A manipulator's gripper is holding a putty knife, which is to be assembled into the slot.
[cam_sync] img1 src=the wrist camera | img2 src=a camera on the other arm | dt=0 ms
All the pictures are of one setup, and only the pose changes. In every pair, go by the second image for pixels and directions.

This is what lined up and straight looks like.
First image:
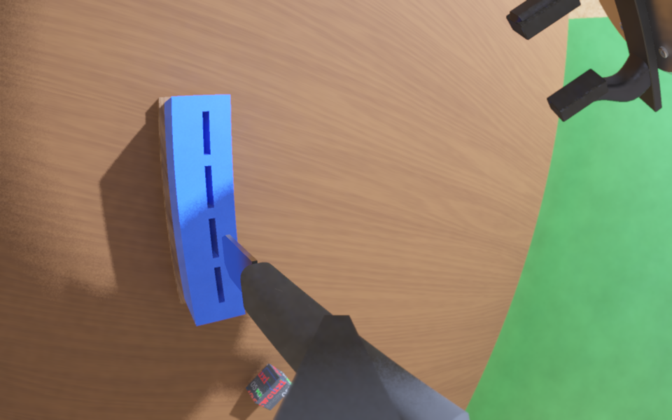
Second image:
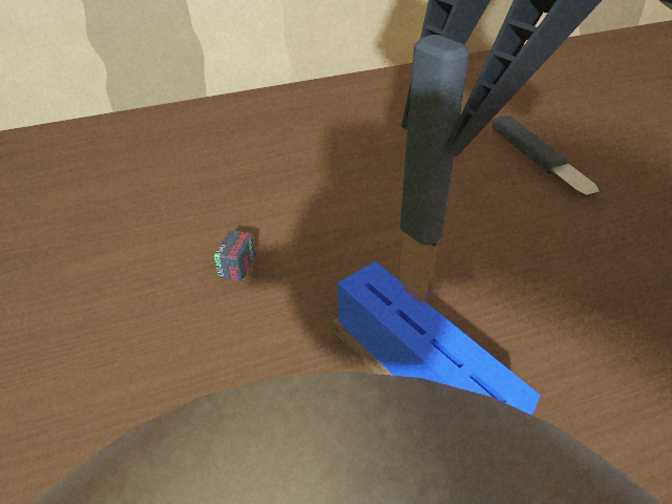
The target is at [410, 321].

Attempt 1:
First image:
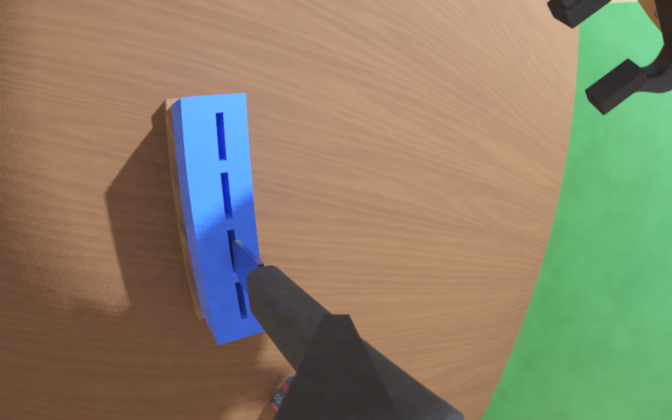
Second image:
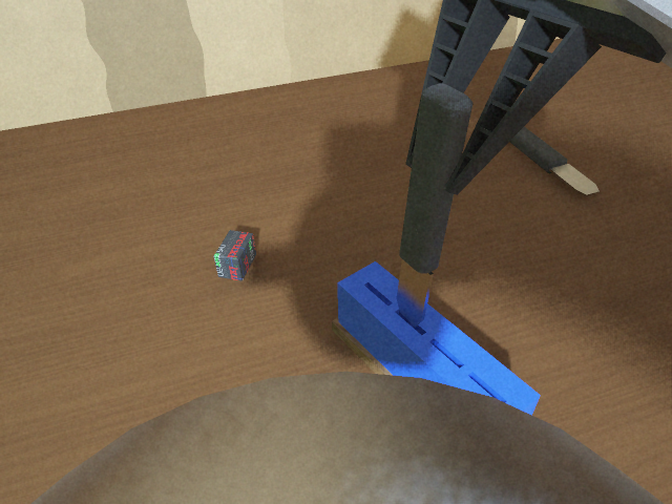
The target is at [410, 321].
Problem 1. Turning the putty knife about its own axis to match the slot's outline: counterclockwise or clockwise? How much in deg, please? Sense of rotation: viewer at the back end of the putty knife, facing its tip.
2 degrees counterclockwise
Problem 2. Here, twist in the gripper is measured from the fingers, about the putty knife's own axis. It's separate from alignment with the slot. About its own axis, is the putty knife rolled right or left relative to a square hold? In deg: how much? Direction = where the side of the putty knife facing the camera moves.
0 degrees
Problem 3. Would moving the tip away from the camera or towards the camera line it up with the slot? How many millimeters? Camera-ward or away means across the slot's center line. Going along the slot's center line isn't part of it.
1.2 mm towards
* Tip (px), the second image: [408, 319]
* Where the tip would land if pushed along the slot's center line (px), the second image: [408, 319]
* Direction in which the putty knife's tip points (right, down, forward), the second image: [-0.02, 0.74, 0.67]

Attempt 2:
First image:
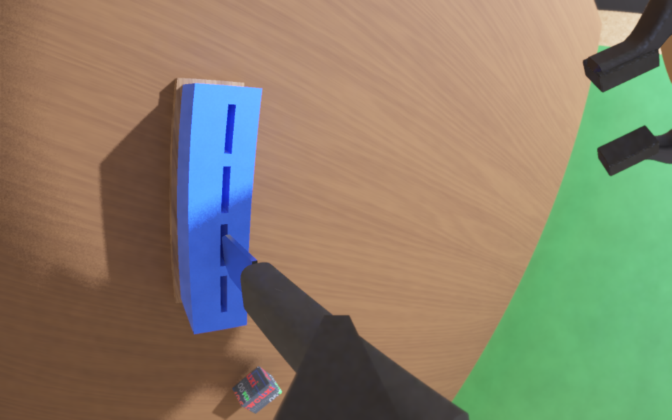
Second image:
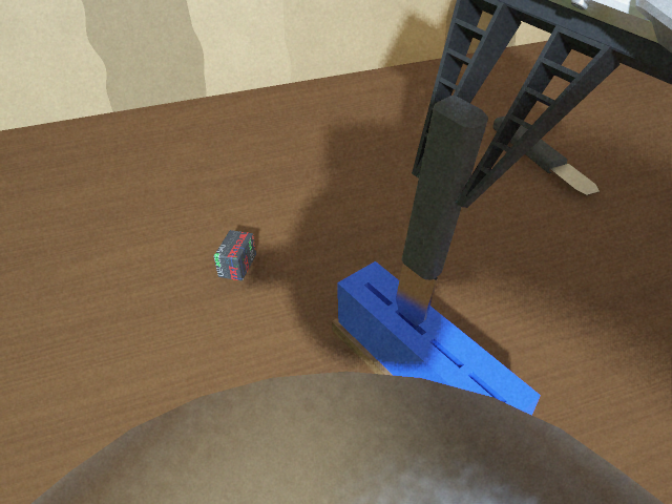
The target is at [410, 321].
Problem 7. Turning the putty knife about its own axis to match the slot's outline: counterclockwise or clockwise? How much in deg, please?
5 degrees clockwise
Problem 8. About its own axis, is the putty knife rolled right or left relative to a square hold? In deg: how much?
0 degrees
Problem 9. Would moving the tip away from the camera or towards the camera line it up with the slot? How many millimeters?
1.2 mm towards
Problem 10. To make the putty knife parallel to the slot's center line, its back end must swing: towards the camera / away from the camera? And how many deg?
4 degrees away
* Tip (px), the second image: [408, 318]
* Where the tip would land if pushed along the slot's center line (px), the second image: [408, 319]
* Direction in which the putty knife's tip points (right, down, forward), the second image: [-0.05, 0.68, 0.73]

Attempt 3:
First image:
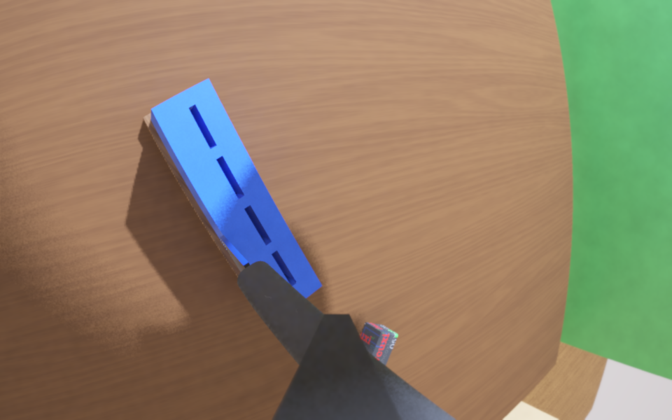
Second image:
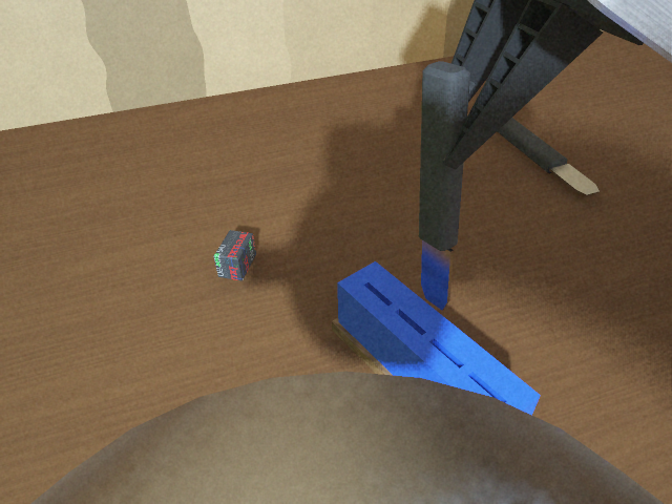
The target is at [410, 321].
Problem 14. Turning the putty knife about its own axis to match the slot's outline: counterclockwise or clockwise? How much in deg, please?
1 degree counterclockwise
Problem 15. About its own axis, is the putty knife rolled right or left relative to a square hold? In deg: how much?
24 degrees right
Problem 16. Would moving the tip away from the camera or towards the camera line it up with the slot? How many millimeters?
13.1 mm towards
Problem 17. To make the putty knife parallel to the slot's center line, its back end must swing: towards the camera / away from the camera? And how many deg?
5 degrees towards
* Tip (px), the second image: [434, 304]
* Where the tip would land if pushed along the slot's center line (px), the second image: [434, 305]
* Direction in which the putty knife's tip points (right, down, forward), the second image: [0.07, 0.80, 0.59]

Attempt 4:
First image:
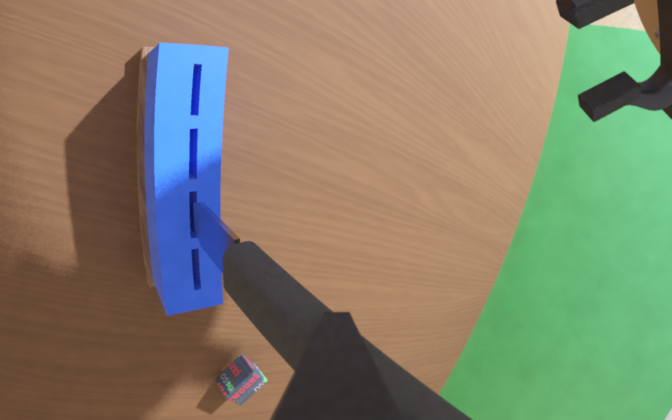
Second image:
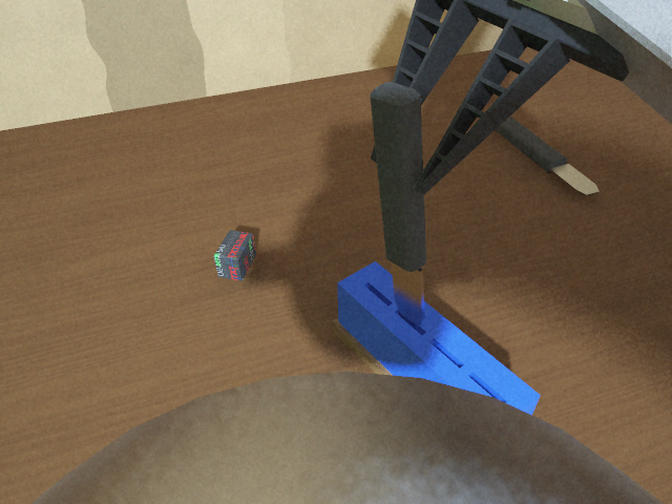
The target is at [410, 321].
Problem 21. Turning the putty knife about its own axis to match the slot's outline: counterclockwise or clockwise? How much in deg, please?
3 degrees clockwise
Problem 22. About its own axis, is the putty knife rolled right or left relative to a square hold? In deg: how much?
1 degree right
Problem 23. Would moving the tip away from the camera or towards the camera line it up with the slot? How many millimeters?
0.1 mm away
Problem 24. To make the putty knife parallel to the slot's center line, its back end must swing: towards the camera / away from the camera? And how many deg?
0 degrees
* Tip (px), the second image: [410, 319]
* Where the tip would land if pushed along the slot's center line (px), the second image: [410, 321]
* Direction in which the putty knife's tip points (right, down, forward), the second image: [0.14, 0.75, 0.64]

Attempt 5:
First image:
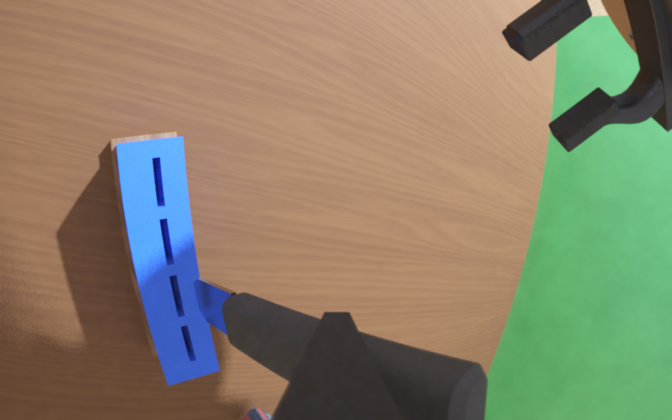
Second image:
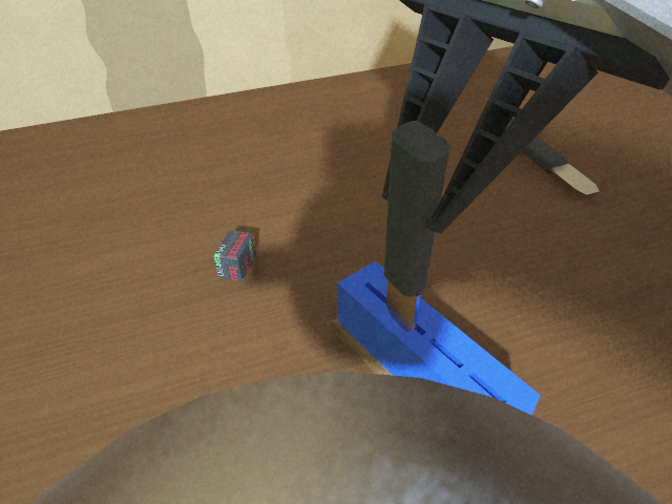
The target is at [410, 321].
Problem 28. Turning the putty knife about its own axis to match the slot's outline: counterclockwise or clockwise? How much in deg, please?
1 degree counterclockwise
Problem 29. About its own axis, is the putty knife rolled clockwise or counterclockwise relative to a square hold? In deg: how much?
1 degree clockwise
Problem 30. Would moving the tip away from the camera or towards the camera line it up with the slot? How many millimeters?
6.2 mm away
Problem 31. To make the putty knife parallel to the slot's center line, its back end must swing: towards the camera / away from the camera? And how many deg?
12 degrees away
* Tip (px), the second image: [399, 323]
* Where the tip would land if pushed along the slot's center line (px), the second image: [398, 330]
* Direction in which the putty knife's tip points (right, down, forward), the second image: [0.04, 0.58, 0.81]
